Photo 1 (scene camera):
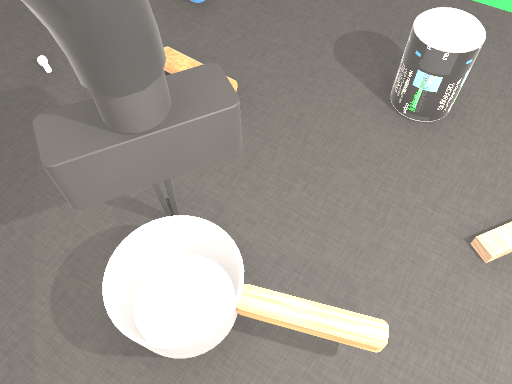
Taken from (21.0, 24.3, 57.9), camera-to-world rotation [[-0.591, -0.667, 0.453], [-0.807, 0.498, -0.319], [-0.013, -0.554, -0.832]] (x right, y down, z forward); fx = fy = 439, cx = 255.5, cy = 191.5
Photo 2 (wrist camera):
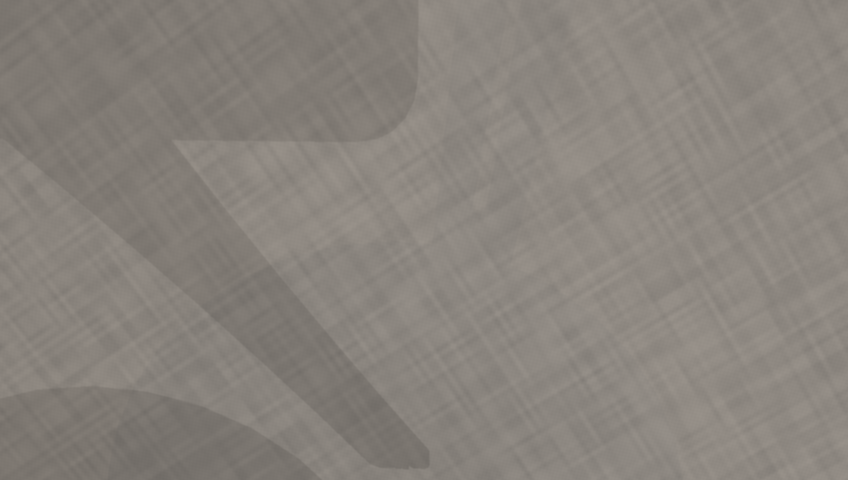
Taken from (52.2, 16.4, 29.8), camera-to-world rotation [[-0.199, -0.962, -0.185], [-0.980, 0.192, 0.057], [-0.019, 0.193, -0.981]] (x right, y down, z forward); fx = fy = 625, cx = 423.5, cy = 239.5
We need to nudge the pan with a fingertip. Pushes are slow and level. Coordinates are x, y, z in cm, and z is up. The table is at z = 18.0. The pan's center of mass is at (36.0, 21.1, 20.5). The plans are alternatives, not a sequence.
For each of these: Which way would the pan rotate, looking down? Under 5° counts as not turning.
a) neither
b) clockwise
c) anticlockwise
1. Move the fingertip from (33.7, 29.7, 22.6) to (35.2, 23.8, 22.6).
a
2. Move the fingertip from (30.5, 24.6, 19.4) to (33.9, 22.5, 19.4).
a
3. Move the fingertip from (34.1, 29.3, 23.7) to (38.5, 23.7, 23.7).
b
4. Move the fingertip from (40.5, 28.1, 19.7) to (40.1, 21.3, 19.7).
b
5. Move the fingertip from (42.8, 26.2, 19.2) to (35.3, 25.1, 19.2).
c
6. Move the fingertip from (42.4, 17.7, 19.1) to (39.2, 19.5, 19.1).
a
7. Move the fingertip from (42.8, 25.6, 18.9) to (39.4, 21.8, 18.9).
b
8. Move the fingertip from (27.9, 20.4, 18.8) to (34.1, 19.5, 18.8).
c
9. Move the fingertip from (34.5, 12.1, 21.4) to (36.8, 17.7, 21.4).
c
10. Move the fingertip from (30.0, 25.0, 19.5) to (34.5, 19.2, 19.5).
c
